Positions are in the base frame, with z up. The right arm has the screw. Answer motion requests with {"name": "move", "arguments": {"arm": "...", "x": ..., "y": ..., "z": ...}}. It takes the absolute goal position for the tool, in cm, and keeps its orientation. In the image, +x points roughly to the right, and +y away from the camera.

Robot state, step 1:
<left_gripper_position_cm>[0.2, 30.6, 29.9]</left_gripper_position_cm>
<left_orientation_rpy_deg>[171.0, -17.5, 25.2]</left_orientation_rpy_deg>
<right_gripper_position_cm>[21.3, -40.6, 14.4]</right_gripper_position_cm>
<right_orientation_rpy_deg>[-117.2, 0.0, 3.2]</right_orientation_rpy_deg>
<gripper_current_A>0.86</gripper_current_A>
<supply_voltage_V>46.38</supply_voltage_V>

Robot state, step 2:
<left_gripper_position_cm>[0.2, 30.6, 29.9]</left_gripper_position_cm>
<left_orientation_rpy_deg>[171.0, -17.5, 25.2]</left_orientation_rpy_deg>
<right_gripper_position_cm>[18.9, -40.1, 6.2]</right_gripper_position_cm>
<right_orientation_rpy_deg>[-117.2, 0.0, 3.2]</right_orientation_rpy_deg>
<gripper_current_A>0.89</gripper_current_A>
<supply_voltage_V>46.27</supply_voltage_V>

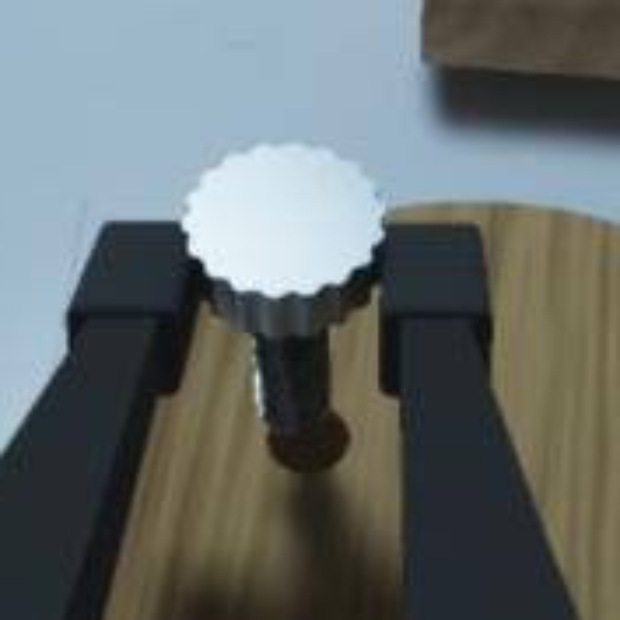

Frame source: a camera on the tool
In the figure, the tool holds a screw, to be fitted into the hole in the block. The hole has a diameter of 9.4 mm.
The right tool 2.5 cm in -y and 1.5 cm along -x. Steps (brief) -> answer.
Now at [18.9, -40.1, 6.2]
Move by [-1.5, -2.5, 0.0]
x: 18.9 - 1.5 = 17.4
y: -40.1 - 2.5 = -42.6
z: 6.2 + 0.0 = 6.2
So: {"name": "move", "arguments": {"arm": "right", "x": 17.4, "y": -42.6, "z": 6.2}}
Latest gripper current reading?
0.89 A
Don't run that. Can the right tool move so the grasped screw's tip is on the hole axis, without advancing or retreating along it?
{"name": "move", "arguments": {"arm": "right", "x": 19.0, "y": -39.9, "z": 6.2}}
